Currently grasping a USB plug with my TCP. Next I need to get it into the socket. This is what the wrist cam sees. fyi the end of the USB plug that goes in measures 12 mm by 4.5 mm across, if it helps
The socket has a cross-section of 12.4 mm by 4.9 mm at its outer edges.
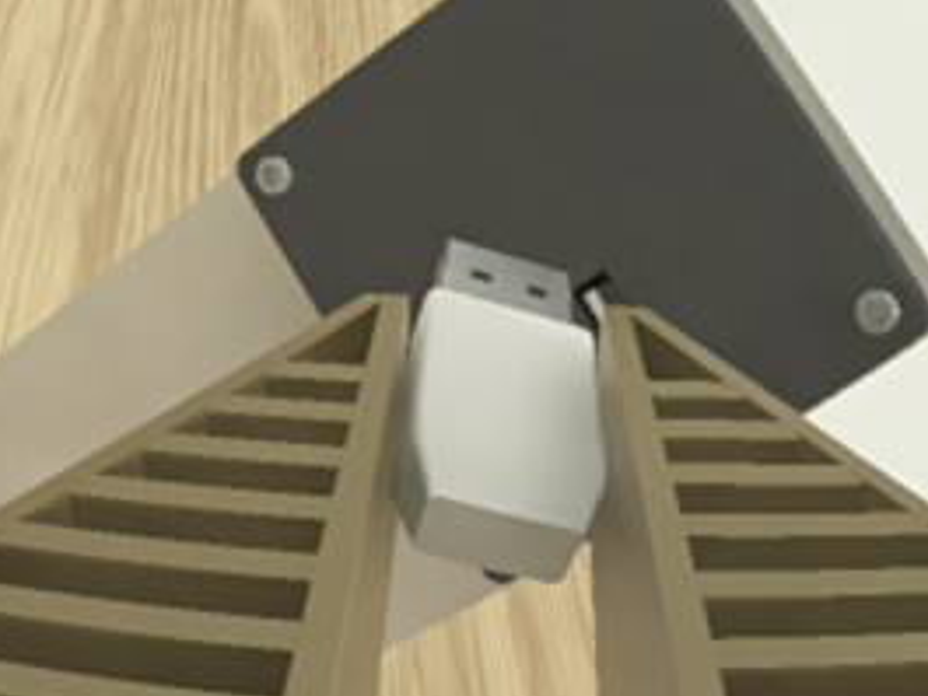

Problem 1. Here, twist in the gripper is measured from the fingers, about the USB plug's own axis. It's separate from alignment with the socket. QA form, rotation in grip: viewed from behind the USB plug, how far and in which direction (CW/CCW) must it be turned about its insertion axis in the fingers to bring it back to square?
15° CCW
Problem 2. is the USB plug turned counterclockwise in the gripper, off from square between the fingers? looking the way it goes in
no
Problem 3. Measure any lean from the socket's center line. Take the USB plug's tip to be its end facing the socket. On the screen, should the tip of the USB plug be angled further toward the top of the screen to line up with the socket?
No
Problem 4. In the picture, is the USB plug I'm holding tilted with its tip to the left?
Yes
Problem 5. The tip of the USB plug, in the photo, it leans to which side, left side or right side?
left
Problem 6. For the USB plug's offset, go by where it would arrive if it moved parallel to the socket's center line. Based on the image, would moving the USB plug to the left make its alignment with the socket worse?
Yes
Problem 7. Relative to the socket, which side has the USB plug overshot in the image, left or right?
Left
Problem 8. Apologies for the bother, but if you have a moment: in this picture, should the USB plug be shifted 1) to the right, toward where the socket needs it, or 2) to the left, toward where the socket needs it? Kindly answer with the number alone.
1
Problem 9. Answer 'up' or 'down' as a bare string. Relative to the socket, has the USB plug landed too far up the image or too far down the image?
up
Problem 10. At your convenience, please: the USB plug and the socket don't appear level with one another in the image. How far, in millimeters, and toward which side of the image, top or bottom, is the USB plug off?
Toward the top, 8 mm
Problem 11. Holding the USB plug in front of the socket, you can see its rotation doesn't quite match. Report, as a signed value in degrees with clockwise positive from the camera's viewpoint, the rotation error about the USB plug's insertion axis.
-34 degrees
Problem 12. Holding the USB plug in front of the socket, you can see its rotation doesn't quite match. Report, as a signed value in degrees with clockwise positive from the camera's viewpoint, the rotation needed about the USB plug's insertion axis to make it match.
+34 degrees
